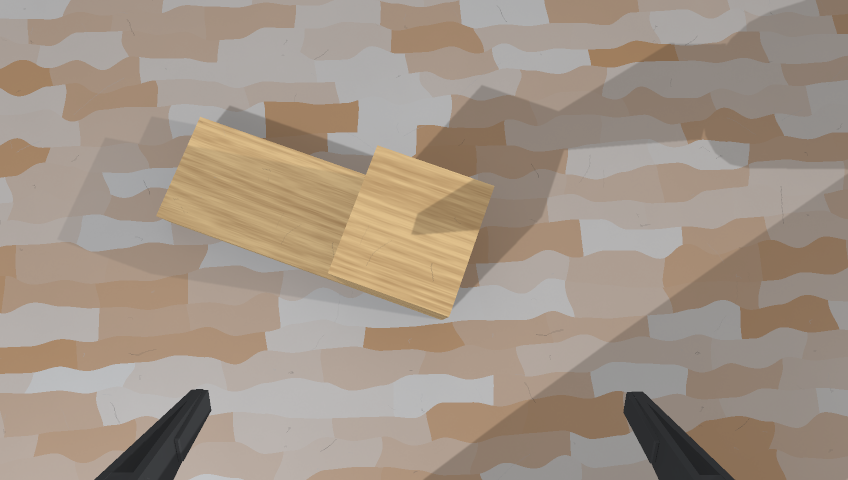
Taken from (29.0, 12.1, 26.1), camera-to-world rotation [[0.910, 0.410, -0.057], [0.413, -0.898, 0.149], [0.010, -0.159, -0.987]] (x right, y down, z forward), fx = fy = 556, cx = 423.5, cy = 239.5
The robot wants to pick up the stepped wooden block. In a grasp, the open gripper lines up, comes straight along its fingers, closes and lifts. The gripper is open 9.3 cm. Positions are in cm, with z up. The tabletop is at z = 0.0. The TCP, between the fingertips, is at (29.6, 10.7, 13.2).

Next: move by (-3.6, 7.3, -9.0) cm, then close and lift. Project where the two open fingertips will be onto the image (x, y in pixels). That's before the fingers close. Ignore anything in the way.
(297, 164) and (526, 166)

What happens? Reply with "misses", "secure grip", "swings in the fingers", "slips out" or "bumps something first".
secure grip

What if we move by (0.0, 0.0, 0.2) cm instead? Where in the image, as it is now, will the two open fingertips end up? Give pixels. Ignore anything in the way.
(207, 400) and (627, 402)

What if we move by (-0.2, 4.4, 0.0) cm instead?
(290, 220) and (682, 223)
